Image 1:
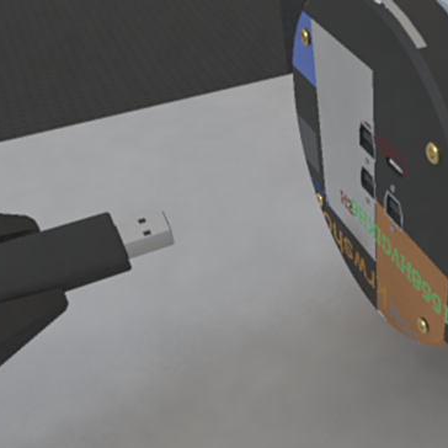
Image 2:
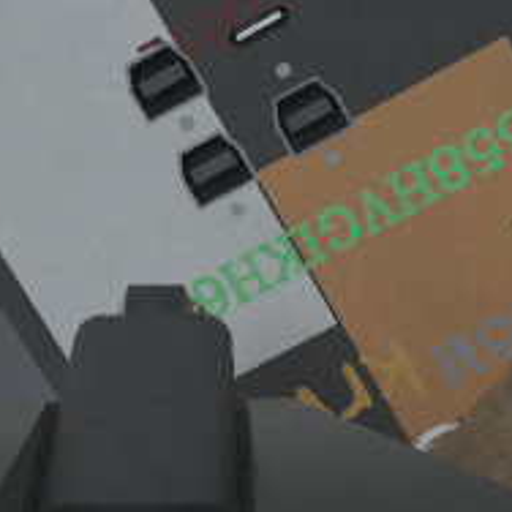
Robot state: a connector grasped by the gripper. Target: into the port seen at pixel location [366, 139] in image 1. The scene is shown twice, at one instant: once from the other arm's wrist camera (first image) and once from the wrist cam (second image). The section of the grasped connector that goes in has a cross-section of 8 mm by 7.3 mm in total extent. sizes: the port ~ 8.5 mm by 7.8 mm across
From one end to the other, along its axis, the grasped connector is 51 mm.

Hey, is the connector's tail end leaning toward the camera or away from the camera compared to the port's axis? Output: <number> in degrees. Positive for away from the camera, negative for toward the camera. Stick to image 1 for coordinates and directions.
0
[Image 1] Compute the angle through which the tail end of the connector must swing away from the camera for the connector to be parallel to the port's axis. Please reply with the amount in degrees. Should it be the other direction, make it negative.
0
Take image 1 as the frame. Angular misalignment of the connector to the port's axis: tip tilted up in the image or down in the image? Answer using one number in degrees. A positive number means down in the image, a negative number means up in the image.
0
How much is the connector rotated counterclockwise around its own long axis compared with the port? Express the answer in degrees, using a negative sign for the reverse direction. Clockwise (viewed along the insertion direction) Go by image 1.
-29
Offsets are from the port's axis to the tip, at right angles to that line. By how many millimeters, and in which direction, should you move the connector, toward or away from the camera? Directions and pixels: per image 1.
12.5 mm toward the camera
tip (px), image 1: [168, 225]
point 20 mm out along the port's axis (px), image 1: [299, 159]
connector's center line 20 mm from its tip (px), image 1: [88, 250]
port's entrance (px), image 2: [162, 81]
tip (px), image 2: [156, 317]
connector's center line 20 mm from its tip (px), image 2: [151, 393]
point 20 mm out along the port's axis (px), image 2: [158, 111]
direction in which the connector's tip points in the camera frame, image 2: [0.00, -0.26, 0.97]
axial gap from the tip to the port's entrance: 55.7 mm
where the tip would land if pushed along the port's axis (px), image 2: [167, 181]
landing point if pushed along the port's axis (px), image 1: [357, 166]
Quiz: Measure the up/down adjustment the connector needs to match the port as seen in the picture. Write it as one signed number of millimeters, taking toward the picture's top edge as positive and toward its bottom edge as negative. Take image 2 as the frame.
+14.0 mm
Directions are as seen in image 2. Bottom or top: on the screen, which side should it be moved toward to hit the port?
top
